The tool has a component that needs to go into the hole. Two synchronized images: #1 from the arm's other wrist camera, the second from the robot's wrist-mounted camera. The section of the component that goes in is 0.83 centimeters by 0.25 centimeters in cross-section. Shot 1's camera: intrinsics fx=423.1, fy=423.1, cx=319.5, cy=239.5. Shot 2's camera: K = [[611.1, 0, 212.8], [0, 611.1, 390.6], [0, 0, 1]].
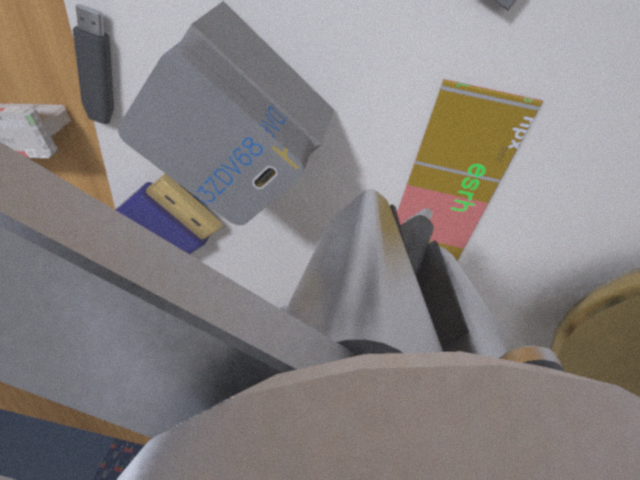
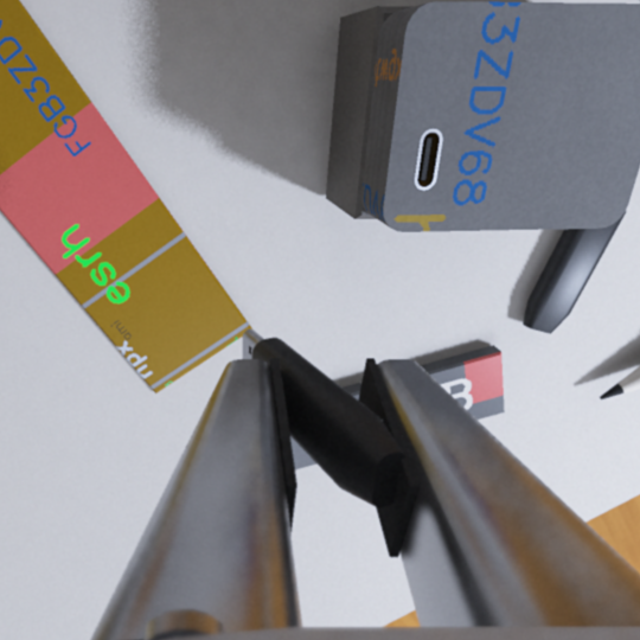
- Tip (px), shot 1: (417, 218)
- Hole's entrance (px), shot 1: (264, 177)
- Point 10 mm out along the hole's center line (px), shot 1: (253, 199)
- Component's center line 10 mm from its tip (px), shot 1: (409, 237)
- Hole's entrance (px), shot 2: (428, 160)
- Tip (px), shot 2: (248, 351)
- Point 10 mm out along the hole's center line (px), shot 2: (454, 168)
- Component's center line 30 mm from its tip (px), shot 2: (345, 440)
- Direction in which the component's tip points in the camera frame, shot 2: [-0.36, -0.43, 0.83]
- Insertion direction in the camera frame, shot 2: [-0.09, -0.46, 0.88]
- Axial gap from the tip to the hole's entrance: 0.0105 m
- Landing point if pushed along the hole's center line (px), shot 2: (240, 328)
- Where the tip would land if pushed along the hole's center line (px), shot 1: (418, 193)
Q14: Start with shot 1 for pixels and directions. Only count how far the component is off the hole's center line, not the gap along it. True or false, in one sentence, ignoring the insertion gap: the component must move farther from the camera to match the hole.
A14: True, it must move farther from the camera.
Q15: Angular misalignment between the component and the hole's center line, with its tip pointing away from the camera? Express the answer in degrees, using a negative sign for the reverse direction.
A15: 9
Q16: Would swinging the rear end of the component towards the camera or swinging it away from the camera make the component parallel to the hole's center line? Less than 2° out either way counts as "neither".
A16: Away
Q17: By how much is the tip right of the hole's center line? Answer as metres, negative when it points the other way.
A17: 0.0412
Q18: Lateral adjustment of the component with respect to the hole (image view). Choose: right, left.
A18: Left
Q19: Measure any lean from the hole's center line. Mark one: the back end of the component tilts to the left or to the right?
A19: left
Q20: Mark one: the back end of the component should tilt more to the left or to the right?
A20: right
